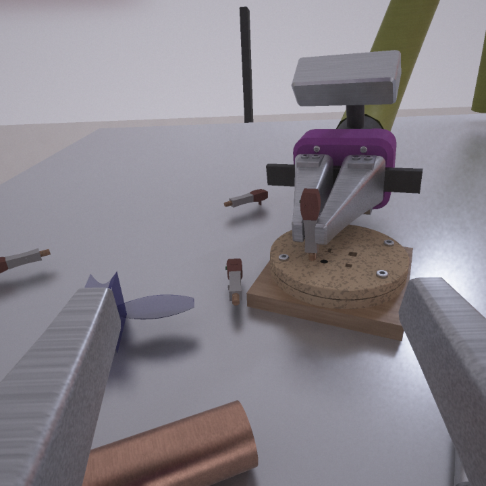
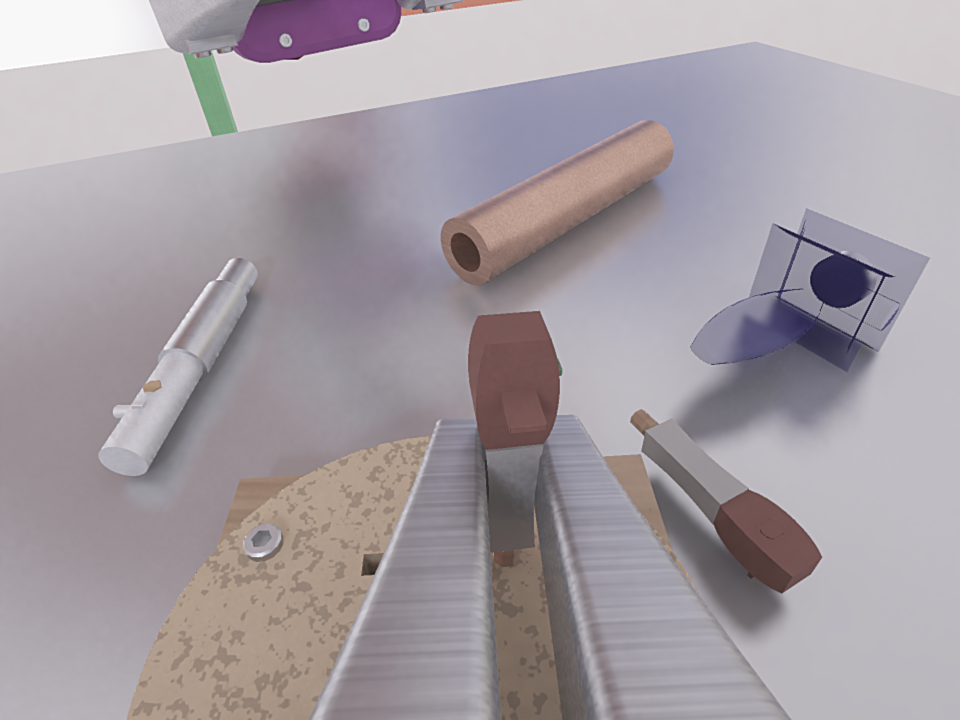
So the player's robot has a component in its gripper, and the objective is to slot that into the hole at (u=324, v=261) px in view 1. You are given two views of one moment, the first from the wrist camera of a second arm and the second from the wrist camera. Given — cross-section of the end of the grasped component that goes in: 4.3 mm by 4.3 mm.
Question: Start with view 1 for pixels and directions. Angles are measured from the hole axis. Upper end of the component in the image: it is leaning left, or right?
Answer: left

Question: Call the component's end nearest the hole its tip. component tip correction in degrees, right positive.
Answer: -3

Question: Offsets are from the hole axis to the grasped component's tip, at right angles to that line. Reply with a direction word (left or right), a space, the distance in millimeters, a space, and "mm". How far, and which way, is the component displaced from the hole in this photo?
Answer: left 7.3 mm

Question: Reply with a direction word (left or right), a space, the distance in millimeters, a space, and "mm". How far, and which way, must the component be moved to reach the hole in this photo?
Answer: right 7.3 mm

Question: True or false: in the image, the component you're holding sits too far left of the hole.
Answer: True

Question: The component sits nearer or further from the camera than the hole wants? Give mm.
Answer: Further, 1.8 mm.

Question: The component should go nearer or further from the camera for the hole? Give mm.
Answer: Nearer, 1.8 mm.

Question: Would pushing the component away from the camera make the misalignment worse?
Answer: Yes

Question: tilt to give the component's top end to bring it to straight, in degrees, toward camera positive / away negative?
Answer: -4°

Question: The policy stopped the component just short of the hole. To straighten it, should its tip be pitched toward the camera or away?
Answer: Its tip should be pitched toward the camera.
